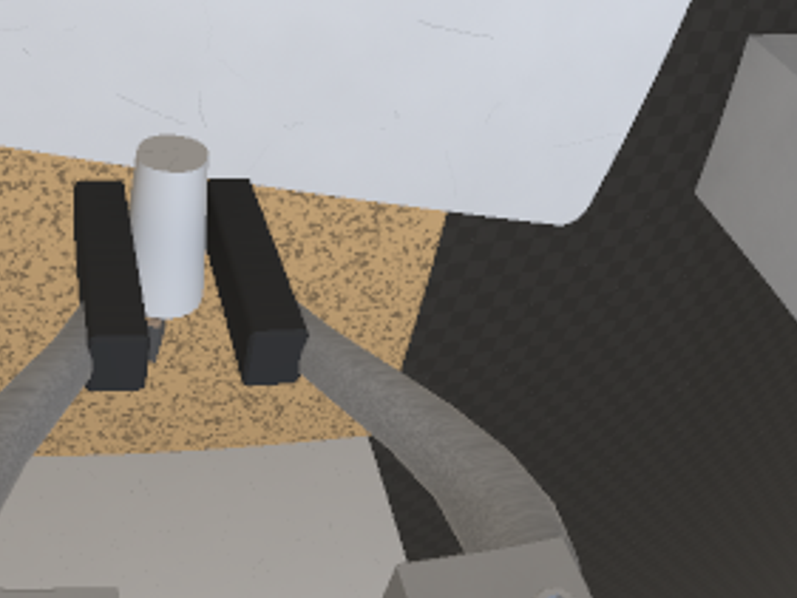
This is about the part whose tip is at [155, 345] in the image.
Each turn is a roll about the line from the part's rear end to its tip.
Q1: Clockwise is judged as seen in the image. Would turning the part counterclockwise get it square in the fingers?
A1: yes

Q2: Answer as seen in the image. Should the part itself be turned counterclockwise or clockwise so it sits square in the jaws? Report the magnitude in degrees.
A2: counterclockwise, 17 degrees
